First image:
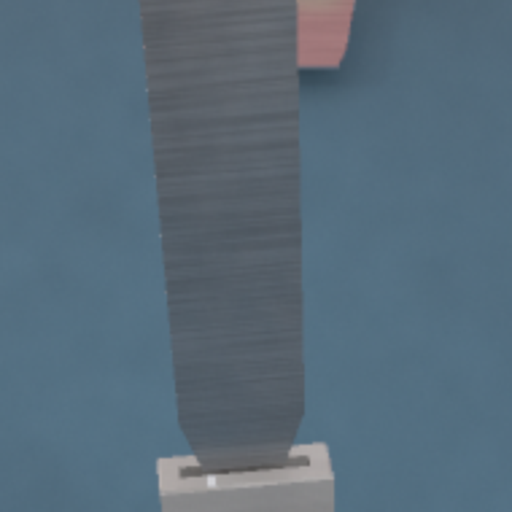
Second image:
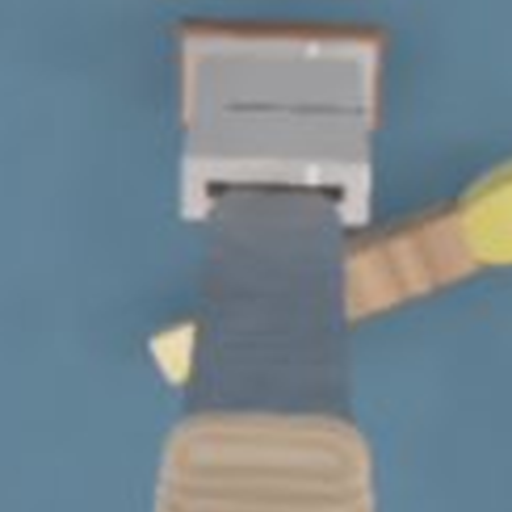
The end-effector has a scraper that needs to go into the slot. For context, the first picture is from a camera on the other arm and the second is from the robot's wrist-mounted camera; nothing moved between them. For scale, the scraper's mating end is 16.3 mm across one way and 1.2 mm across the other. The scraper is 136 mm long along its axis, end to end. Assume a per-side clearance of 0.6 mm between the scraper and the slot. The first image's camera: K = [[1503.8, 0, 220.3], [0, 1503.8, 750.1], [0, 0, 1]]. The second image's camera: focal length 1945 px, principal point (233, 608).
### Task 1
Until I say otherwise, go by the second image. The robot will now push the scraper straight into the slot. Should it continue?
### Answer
Yes. It's lined up and straight, so slide it straight in.
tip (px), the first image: (244, 465)
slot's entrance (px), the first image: (244, 466)
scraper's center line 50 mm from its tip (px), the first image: (223, 91)
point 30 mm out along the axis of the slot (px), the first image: (232, 261)
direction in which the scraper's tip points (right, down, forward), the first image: [0.06, 0.67, 0.74]
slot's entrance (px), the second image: (275, 192)
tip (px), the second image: (275, 192)
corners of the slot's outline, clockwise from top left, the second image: (204, 180), (346, 185), (345, 203), (204, 199)
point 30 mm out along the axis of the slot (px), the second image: (271, 287)
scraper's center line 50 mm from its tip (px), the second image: (268, 364)
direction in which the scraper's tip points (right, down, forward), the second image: [0.03, -0.53, 0.85]
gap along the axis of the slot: 0.2 mm
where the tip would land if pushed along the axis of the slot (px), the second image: (275, 192)
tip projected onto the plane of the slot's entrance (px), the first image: (244, 466)
